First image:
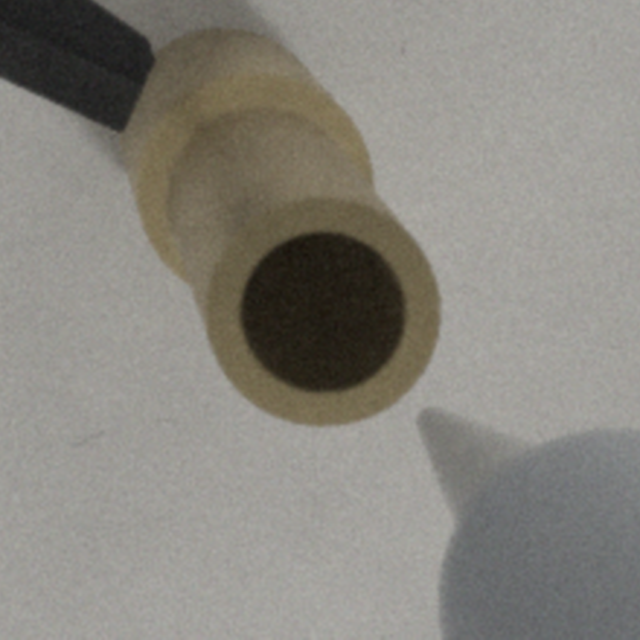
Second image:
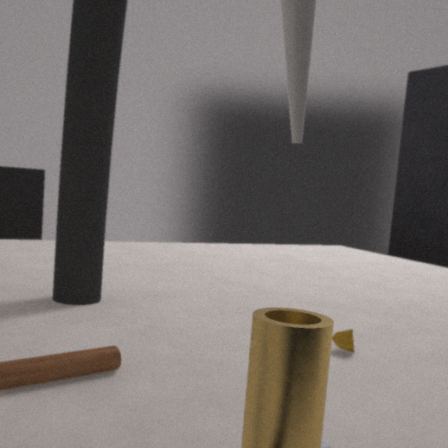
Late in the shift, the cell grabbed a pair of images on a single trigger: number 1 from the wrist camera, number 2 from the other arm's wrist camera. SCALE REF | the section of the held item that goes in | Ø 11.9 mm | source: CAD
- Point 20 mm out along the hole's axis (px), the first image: (353, 368)
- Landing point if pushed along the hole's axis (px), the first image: (351, 291)

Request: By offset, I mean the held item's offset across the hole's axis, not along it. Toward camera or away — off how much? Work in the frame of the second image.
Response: 0.9 mm away from the camera.

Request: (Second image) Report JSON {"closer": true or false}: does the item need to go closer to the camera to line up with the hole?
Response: {"closer": true}
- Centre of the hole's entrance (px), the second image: (292, 317)
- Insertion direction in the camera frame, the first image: [0.07, -0.08, 0.99]
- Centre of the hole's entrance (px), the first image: (323, 312)
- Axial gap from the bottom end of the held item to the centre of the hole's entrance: 43.6 mm
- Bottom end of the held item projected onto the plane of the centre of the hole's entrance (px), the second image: (281, 314)
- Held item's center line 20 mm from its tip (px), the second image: (297, 59)

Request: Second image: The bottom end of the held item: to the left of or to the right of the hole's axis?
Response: Left

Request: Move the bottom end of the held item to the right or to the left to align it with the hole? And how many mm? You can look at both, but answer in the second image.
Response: 3.0 mm right

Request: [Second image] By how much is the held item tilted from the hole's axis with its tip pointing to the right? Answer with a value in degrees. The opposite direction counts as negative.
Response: 5
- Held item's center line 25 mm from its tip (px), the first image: (503, 492)
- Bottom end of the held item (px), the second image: (297, 143)
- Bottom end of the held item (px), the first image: (433, 423)
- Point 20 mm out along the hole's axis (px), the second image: (300, 238)

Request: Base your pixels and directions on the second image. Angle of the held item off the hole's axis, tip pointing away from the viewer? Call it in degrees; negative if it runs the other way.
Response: 3

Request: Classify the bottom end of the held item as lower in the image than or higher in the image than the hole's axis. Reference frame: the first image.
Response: Higher
